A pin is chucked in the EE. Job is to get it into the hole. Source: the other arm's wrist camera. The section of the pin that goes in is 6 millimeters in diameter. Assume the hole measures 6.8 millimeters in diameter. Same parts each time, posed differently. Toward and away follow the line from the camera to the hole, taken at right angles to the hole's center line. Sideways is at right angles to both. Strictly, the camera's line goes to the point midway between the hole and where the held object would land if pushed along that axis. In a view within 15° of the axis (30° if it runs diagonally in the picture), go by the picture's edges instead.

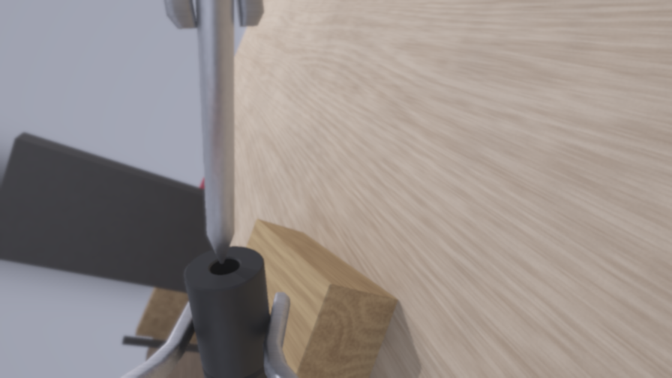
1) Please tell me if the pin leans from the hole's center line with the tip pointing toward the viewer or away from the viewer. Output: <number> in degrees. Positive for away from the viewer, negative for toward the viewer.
11

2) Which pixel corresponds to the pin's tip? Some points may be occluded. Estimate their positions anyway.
[221, 262]

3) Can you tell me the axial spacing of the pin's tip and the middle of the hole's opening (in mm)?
0 mm

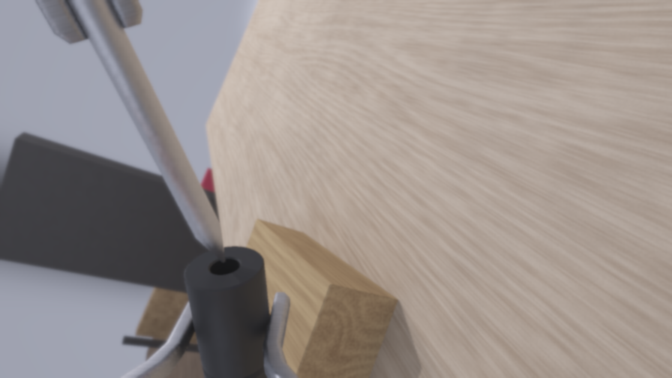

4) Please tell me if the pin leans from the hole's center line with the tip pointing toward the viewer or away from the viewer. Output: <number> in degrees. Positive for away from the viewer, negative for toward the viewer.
0

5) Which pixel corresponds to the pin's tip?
[223, 261]

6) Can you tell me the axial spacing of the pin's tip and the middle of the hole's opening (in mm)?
0 mm

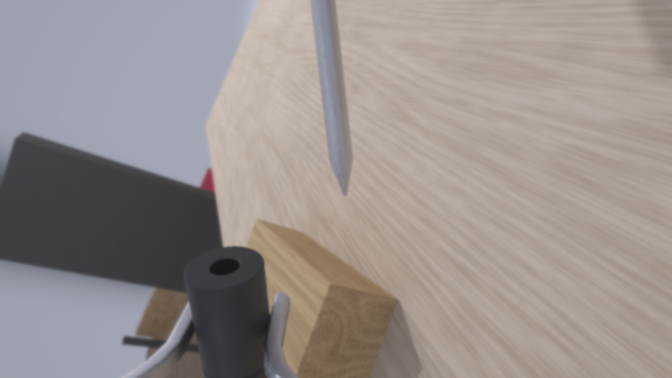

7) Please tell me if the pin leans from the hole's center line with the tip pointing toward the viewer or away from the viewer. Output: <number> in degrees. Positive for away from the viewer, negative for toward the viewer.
-16

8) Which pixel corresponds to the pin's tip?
[345, 195]

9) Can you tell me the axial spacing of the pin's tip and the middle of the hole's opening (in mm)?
12 mm

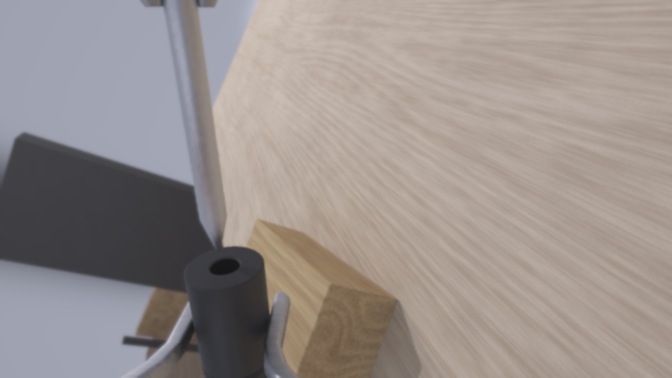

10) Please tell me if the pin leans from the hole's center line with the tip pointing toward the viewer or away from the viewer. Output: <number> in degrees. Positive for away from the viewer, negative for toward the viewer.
0

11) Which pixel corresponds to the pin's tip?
[219, 251]

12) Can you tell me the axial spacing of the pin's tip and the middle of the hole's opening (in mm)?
3 mm

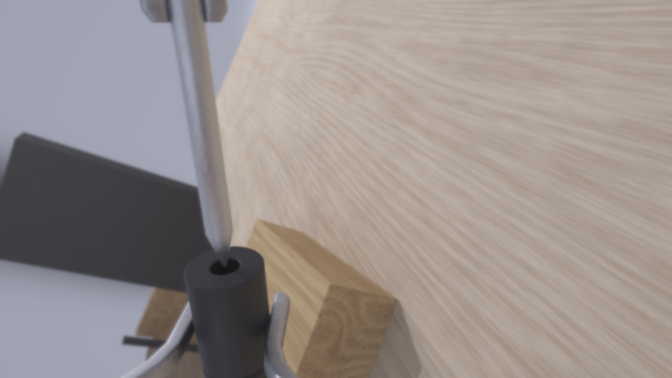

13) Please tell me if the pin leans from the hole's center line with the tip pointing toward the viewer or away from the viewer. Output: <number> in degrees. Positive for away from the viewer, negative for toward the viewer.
0

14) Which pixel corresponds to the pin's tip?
[224, 265]

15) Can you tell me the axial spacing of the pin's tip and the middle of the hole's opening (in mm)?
0 mm

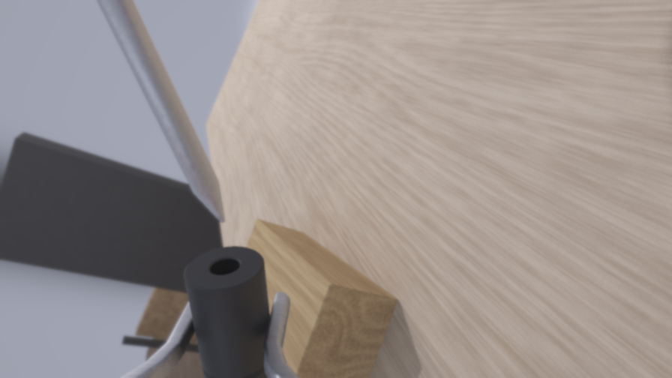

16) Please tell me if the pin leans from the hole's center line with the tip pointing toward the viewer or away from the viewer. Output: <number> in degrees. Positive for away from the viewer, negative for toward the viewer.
-10

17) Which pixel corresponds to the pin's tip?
[223, 222]

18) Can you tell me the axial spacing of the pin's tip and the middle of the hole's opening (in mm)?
11 mm

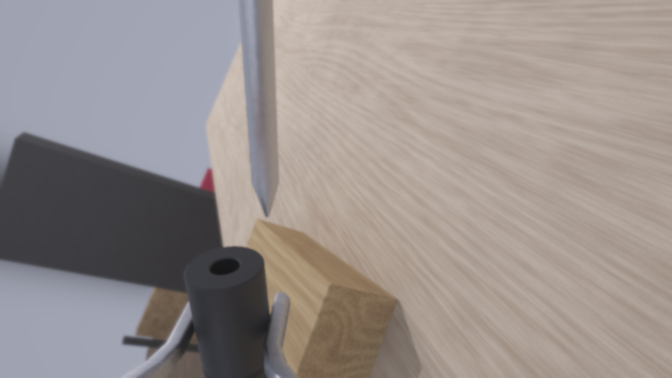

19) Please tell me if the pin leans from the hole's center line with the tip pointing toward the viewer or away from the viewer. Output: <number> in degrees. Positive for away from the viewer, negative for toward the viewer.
7

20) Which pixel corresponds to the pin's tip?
[267, 216]

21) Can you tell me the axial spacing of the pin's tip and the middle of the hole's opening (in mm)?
11 mm

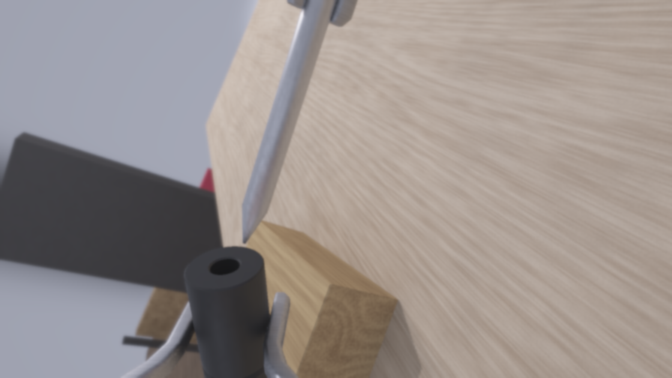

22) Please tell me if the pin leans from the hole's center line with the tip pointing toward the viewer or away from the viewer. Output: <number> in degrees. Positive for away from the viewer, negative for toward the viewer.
-2

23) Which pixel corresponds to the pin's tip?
[244, 243]

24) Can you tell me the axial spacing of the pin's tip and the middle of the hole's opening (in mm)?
5 mm
